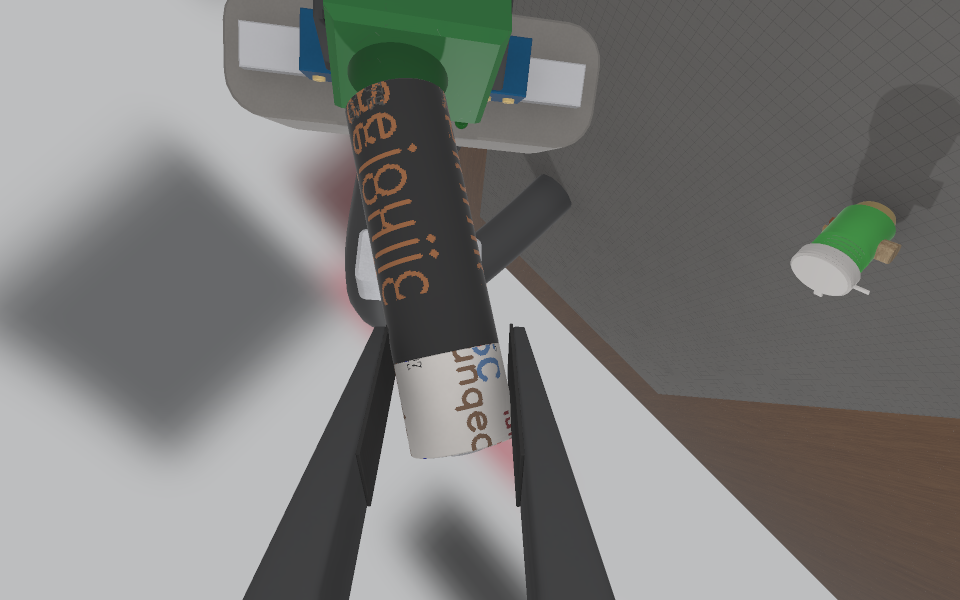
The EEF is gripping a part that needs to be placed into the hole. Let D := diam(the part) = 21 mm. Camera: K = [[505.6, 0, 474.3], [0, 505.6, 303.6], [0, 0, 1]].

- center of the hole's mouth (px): (398, 79)
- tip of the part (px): (396, 106)
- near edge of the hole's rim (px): (400, 42)
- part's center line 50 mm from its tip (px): (444, 342)
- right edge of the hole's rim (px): (447, 85)
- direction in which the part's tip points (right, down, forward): [-0.21, -0.97, 0.11]
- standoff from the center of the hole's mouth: 8 mm
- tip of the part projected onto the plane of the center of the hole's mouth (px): (397, 73)
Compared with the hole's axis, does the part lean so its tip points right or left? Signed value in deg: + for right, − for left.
-13
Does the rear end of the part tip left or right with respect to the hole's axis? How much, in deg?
right, 13°
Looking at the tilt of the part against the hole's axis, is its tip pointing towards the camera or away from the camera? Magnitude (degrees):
towards, 6°
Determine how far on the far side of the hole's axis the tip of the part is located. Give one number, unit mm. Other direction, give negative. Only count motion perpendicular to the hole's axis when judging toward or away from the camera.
-2
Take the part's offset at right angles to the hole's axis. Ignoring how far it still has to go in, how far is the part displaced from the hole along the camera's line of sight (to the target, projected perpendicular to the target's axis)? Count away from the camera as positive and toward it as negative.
-2 mm
